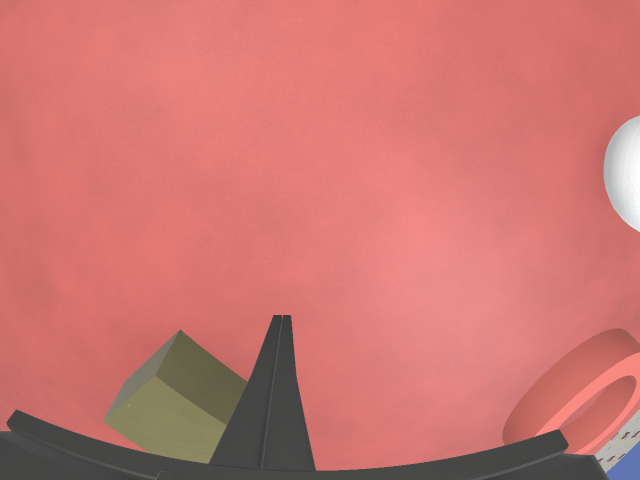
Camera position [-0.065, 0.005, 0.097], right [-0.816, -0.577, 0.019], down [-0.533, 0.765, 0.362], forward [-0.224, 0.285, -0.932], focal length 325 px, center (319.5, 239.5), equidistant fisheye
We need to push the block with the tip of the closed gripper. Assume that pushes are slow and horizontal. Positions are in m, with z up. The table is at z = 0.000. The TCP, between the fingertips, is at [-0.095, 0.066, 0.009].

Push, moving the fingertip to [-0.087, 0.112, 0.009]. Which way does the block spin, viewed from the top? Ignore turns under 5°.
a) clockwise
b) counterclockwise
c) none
c

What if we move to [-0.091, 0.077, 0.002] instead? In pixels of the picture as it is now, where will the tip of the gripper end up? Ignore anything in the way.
[259, 334]

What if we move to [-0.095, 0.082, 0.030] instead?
[252, 403]
